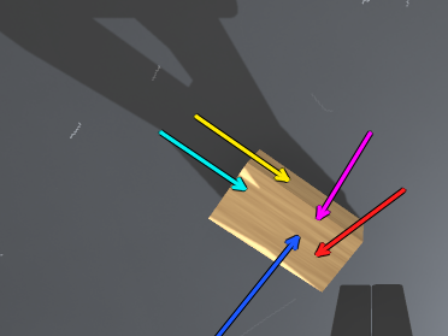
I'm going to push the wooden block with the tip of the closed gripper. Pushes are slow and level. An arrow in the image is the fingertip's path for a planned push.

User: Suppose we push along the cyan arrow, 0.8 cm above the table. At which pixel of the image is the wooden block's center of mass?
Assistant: (290, 220)

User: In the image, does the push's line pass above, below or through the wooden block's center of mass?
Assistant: Through it

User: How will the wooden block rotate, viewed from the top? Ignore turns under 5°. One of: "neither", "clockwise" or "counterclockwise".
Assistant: neither
